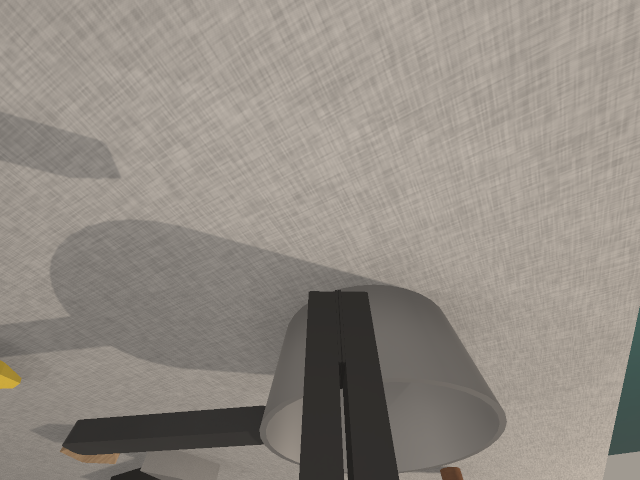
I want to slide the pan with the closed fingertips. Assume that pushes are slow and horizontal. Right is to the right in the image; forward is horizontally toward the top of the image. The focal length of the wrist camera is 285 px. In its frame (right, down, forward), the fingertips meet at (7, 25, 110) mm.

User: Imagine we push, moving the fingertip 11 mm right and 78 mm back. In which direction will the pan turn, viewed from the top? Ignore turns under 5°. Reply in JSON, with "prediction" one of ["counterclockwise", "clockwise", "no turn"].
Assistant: {"prediction": "no turn"}

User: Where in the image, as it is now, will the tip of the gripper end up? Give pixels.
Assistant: (352, 398)

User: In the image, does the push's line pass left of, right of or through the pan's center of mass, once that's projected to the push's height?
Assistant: Through it

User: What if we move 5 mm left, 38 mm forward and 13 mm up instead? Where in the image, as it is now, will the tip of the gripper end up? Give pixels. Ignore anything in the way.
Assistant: (325, 246)

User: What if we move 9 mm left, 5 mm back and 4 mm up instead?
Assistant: (313, 319)
